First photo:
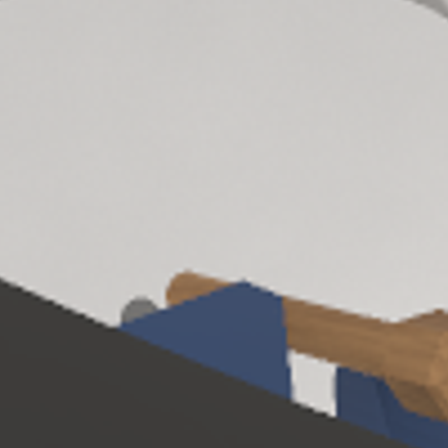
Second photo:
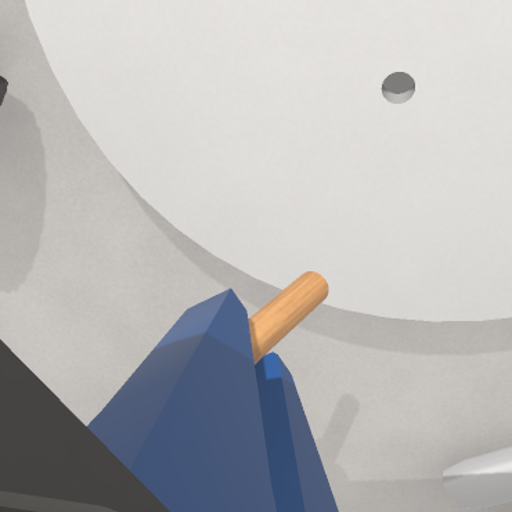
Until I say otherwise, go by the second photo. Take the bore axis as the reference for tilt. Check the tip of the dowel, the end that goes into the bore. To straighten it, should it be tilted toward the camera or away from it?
Toward the camera
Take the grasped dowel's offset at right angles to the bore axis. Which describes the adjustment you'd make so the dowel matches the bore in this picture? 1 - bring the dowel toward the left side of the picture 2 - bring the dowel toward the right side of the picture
2
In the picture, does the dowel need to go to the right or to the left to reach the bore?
It needs to go to the right.
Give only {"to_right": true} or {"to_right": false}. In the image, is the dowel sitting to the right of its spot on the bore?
{"to_right": false}
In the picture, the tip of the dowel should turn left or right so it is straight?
left
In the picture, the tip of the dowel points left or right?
right
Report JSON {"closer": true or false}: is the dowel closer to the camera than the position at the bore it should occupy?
{"closer": false}
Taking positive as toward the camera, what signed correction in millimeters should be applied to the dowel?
+9.7 mm
